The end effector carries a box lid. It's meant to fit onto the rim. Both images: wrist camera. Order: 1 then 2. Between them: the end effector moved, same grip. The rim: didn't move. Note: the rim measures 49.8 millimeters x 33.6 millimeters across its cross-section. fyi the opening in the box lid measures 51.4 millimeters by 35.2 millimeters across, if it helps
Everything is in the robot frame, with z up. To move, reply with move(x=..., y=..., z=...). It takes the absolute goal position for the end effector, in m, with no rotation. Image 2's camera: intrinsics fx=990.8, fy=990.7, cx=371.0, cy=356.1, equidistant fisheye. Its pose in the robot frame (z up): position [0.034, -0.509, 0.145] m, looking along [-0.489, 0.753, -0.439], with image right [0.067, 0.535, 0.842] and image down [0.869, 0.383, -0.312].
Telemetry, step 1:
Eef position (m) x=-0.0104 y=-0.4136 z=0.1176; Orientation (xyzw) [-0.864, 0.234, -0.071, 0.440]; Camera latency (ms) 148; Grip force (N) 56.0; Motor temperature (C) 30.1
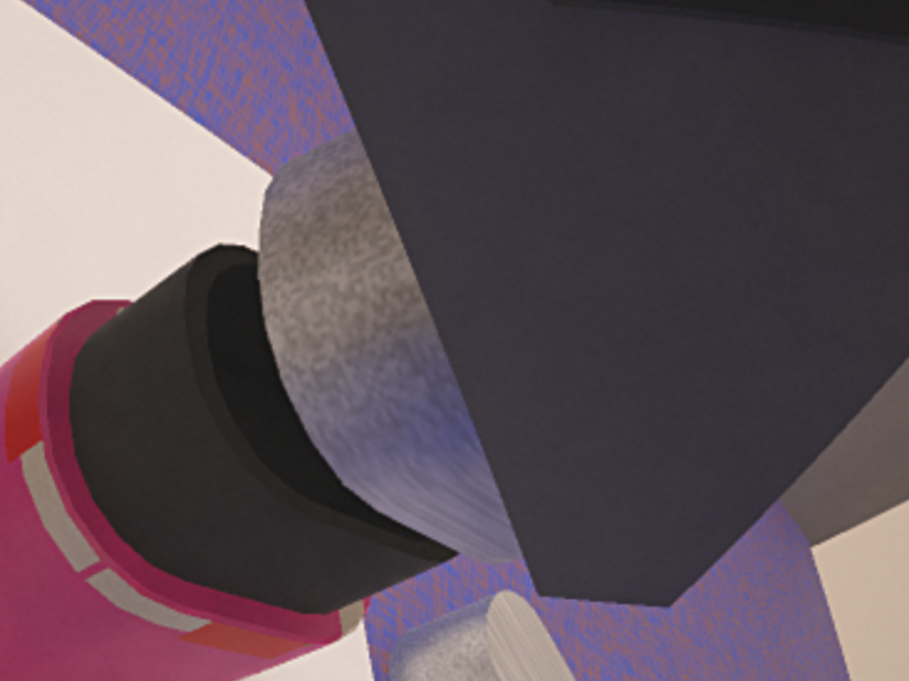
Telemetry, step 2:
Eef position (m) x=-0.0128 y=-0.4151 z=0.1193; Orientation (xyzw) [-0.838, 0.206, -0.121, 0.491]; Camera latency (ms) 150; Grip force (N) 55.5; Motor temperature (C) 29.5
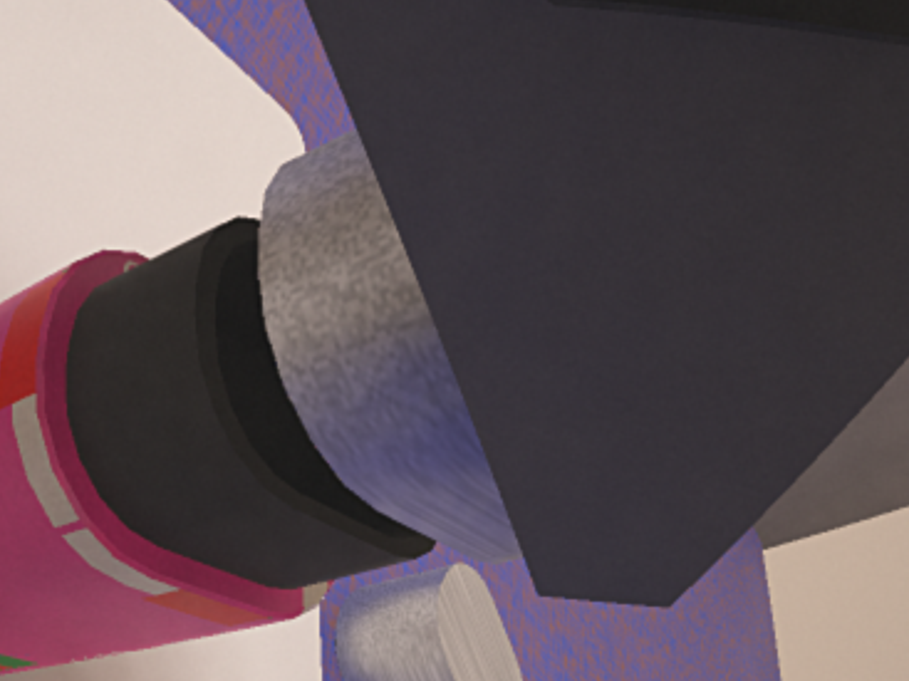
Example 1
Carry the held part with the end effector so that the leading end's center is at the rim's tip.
move(x=-0.0128, y=-0.4153, z=0.1099)
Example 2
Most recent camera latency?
150 ms
